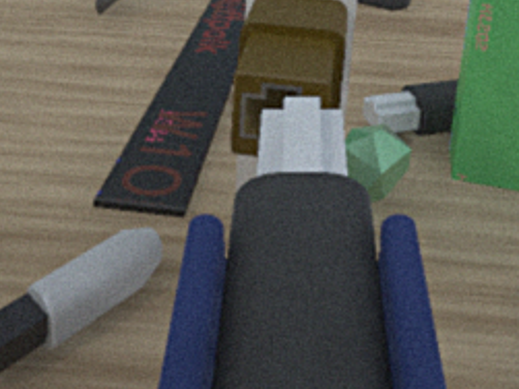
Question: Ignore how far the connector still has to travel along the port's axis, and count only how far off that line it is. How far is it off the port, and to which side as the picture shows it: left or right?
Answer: 4 mm to the right

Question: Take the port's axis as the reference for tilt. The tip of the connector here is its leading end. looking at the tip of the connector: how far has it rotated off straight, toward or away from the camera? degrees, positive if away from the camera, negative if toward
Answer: -9.3°

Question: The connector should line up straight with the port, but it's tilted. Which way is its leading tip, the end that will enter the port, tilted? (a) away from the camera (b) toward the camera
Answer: b

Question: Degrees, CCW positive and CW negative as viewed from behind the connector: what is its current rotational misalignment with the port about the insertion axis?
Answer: 3.7°

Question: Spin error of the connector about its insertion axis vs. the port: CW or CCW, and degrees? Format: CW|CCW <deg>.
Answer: CCW 3.7

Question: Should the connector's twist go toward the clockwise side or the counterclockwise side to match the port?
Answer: clockwise

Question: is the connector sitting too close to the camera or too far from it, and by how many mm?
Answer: too close to the camera, 7 mm

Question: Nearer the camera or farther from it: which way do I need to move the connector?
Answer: Farther from it.

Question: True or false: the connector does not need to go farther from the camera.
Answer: False

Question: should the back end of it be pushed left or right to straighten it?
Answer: left

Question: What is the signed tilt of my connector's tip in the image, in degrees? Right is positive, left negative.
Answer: -6.9°

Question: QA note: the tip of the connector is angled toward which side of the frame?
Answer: Left
